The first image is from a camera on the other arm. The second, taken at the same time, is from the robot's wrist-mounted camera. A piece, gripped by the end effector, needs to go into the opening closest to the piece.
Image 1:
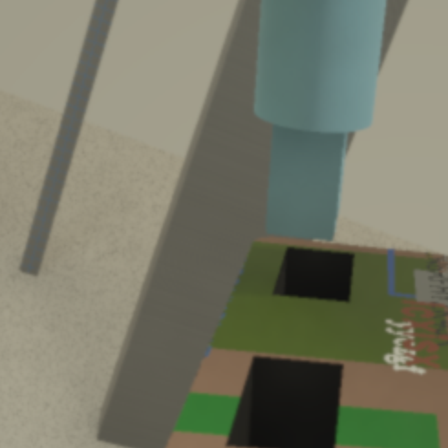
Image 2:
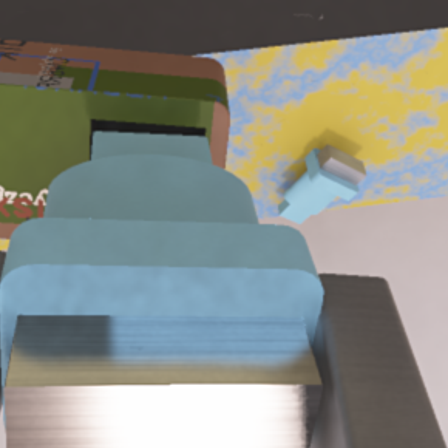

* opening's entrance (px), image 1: (316, 272)
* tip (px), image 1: (304, 222)
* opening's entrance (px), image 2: (147, 149)
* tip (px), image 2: (149, 155)
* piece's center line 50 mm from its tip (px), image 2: (159, 344)
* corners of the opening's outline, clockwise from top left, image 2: (90, 118), (206, 127), (201, 177), (89, 169)
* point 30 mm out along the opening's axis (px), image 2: (138, 234)
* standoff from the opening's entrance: 7.0 mm
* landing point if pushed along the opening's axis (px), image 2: (151, 139)
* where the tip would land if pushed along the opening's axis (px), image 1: (301, 269)
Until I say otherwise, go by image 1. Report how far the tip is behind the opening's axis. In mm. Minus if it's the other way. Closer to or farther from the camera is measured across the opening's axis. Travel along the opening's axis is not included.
+0.7
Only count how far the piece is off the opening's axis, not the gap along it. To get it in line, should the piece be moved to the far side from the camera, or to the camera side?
To the camera side, 0.7 mm.
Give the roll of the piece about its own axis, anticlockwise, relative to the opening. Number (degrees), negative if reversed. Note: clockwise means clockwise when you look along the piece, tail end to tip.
0
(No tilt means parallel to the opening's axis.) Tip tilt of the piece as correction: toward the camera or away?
As correction, the tip should be tilted 4° away from the camera.
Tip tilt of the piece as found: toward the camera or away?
As found, the tip is tilted 4° toward the camera.
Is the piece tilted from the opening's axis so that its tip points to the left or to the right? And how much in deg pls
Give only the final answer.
left, 1°
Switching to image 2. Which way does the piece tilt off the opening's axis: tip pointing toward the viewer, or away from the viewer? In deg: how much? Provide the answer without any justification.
toward, 1°
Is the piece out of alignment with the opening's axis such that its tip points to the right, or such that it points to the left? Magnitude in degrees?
left, 4°
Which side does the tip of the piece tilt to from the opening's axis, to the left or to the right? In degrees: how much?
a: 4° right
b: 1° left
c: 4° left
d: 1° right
c
